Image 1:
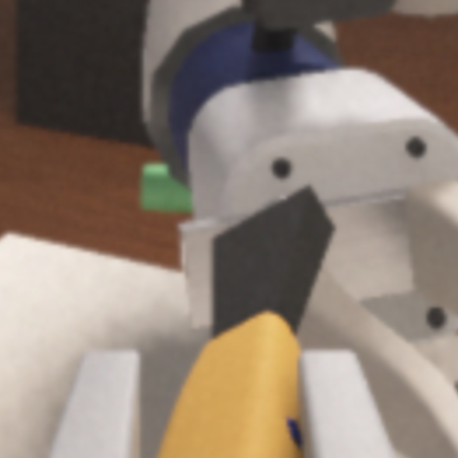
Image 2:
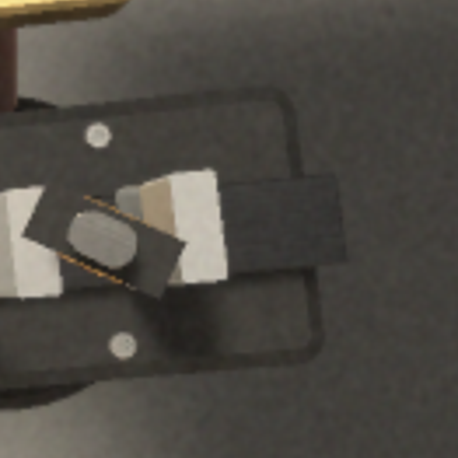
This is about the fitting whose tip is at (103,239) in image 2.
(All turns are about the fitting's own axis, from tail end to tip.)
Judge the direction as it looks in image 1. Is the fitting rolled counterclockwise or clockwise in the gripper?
counterclockwise
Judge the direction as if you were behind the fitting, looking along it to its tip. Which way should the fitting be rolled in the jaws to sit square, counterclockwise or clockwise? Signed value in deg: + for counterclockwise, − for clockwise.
-31
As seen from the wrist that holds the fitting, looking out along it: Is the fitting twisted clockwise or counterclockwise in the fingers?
counterclockwise
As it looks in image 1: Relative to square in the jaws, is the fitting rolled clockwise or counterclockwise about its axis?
counterclockwise
